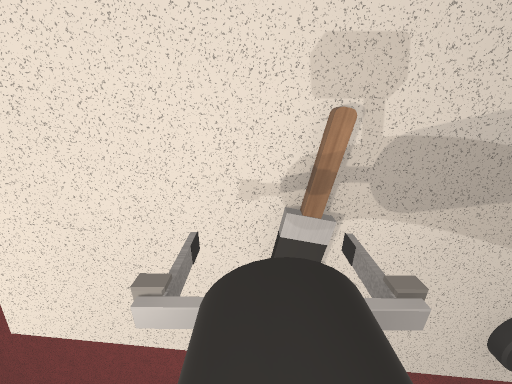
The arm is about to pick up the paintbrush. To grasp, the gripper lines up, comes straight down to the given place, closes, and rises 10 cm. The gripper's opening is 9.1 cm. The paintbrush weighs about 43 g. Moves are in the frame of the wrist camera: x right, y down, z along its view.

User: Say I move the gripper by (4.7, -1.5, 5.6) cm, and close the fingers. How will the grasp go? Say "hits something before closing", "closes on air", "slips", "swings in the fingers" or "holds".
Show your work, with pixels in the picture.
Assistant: Open fingertips: (268, 209) and (369, 210)
Their height above the table: 1.5 cm
Way in: clear.
Between the pads: nothing. They close 0.2 cm short of it.
Answer: closes on air

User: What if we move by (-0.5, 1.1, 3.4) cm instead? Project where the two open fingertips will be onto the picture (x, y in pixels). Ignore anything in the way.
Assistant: (204, 244) and (319, 245)

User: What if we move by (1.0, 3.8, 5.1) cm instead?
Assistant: (226, 270) and (330, 270)

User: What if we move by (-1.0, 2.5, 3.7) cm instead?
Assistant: (198, 261) and (311, 262)

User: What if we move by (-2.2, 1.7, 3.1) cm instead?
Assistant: (181, 253) and (298, 254)
